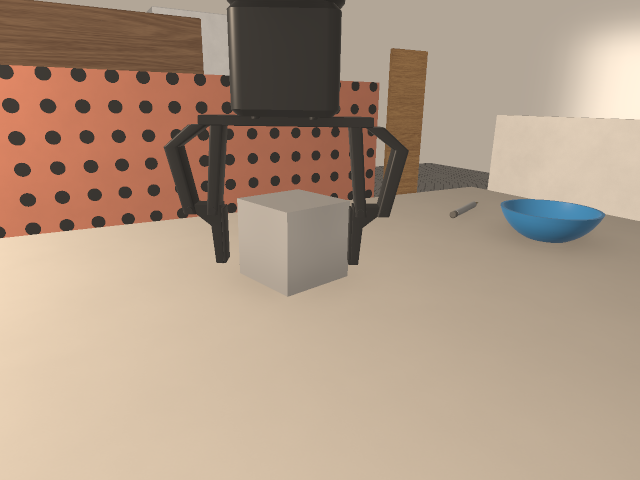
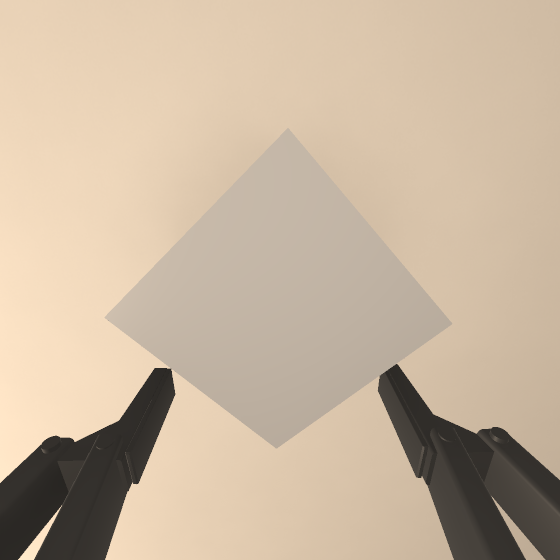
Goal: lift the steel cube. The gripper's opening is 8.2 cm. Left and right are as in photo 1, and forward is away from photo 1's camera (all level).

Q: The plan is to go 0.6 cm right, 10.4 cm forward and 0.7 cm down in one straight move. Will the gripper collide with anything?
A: Yes
